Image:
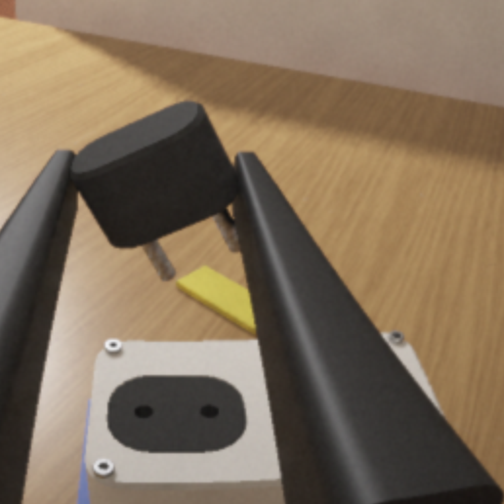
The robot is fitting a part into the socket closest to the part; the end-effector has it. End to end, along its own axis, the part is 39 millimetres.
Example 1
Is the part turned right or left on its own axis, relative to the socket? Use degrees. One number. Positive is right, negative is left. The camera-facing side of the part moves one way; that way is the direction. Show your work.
Across its tip, its midline runs from (162, 279) to (246, 245)
Matched to the socket, that would run from (162, 279) to (246, 245)
So it's rolled about 0°
Final answer: 0
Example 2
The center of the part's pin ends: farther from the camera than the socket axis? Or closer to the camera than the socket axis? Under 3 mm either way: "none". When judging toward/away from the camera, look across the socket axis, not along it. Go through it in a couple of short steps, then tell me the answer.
Tip at (203, 263), socket at (176, 411)
Gap along the axis ≈ 52.8 mm
Pushed straight in, it lands at (196, 406)
Its miss has a component of 5.6 px farther from the camera
Scale that way ≈ 2.4 px/mm
Offset = 5.6 / 2.4 = 2.3 mm
Final answer: none
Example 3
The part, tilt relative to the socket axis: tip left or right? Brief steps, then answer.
Tip at (203, 263)
30 mm back along its center line: (150, 167)
If it were straight, that would be at (208, 155)
The difference has a component of 58.0 px left
At about 4.32 px/mm, that's 58.0 / 4.32 = 13.4 mm
Its tail end leans asin(13.4 / 30) = 27° that way, so its tip points right
Final answer: right
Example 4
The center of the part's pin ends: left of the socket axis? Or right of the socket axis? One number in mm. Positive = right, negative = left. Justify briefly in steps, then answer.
Tip at (203, 263), socket at (176, 411)
Gap along the axis ≈ 52.8 mm
Pushed straight in, it lands at (196, 406)
Its miss has a component of 19.1 px right
Scale that way ≈ 3.45 px/mm
Offset = 19.1 / 3.45 = 5.5 mm
Final answer: 5.5
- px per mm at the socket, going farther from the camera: 2.4
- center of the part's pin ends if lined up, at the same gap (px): (181, 267)
